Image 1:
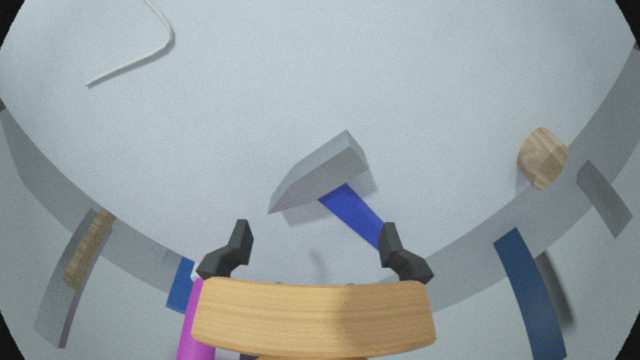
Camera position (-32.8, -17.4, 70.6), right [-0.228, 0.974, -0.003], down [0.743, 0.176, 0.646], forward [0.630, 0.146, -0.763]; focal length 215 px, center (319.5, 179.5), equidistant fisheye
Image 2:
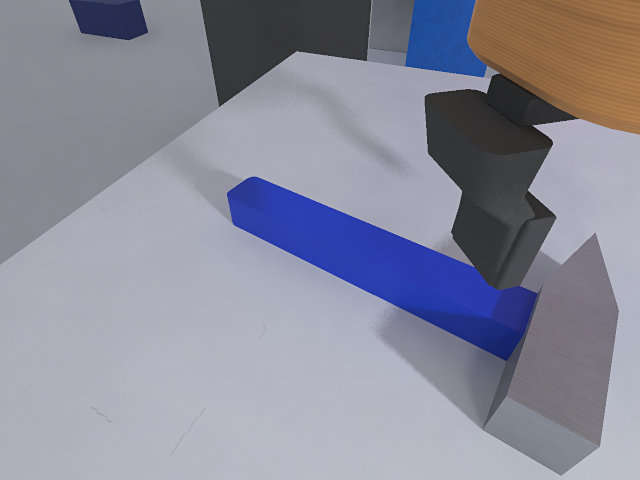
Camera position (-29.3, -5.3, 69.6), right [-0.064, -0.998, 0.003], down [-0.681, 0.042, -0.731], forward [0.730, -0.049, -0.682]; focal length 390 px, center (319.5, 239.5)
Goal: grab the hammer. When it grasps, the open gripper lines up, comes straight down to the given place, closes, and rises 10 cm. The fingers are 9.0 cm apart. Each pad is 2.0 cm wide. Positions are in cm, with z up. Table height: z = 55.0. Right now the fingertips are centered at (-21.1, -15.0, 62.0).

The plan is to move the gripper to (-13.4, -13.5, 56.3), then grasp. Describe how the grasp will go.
A finger hits the hammer on the way in.

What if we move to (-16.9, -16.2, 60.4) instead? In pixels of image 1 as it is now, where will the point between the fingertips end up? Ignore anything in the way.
(292, 242)

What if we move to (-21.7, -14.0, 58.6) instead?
(331, 193)

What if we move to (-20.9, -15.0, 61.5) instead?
(315, 227)

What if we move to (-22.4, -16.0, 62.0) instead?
(304, 218)
